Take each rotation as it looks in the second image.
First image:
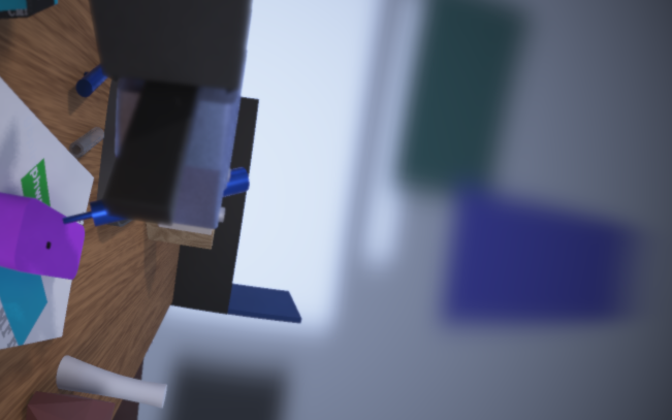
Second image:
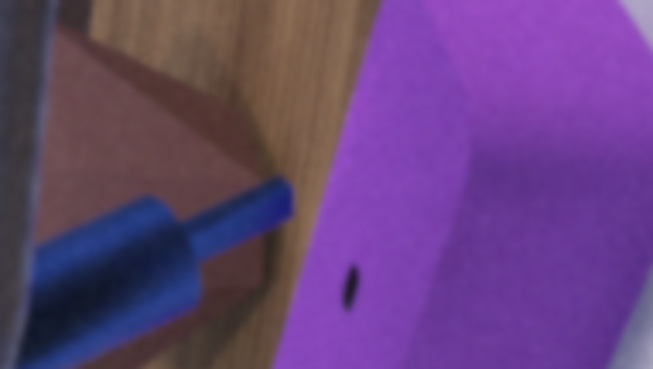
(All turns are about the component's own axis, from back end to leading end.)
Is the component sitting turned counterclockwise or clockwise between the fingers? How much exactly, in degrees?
17° counterclockwise
